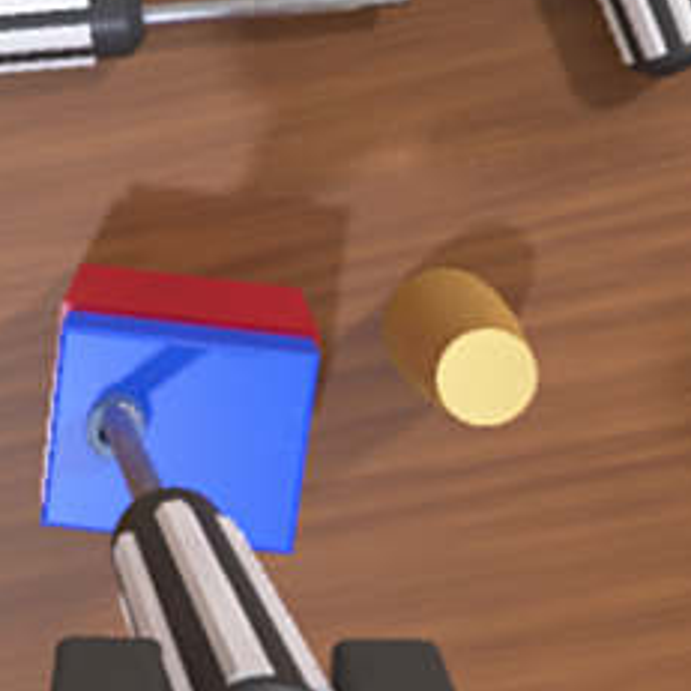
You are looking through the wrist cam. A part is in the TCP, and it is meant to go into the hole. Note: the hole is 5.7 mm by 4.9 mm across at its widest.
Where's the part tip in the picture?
[115, 417]
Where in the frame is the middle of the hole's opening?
[114, 432]
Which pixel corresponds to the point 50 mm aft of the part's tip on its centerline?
[166, 534]
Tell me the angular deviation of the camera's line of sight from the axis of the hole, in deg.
16°
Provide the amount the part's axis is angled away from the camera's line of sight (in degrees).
18°
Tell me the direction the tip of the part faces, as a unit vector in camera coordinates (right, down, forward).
[-0.13, -0.20, 0.97]
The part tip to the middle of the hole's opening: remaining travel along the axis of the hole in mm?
0.5 mm
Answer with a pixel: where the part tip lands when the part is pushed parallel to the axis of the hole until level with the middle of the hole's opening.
[115, 417]
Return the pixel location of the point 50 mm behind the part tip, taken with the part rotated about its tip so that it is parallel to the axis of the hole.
[96, 522]
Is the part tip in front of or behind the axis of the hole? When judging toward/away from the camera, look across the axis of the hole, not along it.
In front
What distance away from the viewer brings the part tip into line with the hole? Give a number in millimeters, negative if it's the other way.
2.5
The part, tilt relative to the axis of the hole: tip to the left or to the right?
Left
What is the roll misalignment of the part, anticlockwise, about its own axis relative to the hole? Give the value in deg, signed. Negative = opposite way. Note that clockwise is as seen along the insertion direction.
6
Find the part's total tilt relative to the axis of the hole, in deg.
10°
